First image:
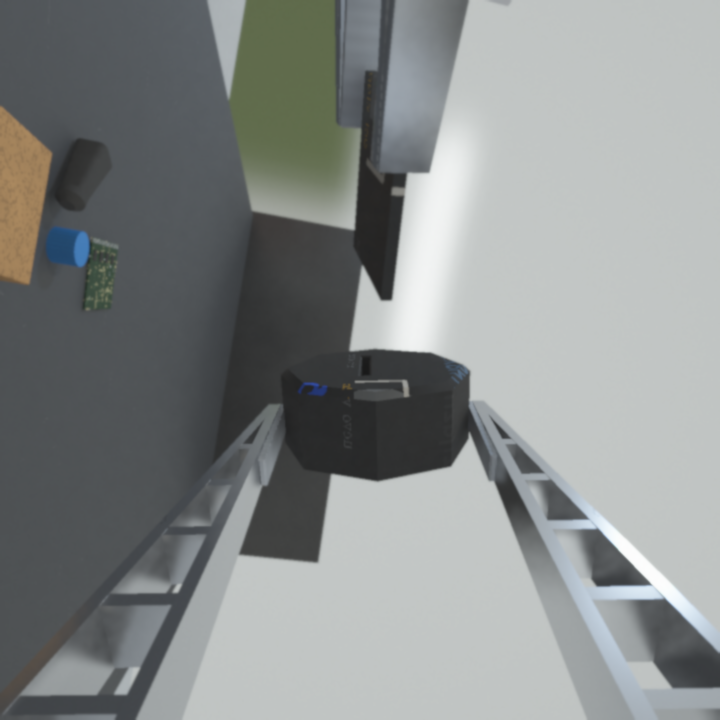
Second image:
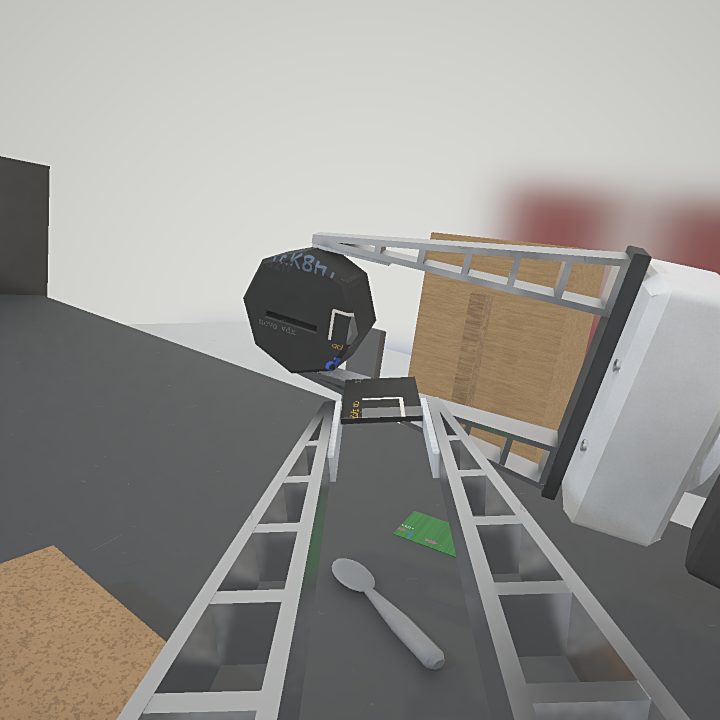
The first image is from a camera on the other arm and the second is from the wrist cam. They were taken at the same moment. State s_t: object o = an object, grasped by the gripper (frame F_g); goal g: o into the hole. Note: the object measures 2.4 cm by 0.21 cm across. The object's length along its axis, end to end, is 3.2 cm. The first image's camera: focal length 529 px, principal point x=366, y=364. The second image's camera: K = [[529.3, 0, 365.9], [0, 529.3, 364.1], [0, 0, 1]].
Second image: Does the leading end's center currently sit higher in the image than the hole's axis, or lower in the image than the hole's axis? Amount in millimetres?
7.0 mm lower

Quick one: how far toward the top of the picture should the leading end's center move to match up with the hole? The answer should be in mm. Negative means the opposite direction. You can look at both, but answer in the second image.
7.0

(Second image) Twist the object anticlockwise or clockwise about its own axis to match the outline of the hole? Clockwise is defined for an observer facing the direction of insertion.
clockwise

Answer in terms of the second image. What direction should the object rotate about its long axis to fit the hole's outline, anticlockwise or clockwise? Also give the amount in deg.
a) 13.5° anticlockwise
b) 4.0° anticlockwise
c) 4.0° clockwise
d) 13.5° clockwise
d

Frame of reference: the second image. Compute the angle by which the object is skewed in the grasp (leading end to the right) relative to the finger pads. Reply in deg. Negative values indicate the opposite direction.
0.0
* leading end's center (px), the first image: x=370, y=271
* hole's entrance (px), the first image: x=365, y=364
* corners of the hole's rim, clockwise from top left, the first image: x=361, y=355, x=369, y=355, x=369, y=375, x=360, y=375
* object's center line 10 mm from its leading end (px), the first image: x=375, y=219
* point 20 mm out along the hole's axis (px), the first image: x=363, y=297
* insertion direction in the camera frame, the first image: [0.02, 0.97, 0.23]
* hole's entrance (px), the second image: x=290, y=321
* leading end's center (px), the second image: x=380, y=380
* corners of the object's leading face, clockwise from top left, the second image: x=345, y=379, x=414, y=376, x=414, y=382, x=345, y=384
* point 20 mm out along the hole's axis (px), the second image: x=265, y=335
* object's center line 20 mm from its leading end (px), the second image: x=381, y=403
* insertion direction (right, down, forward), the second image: [0.37, -0.34, 0.86]
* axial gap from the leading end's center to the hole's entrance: 30.6 mm
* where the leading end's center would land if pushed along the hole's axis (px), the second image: x=407, y=352
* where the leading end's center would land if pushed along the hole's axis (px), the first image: x=374, y=425

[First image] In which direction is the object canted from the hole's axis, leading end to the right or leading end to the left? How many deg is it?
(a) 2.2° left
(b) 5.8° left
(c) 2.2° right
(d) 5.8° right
b

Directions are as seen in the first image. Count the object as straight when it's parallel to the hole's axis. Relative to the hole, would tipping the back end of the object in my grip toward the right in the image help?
No
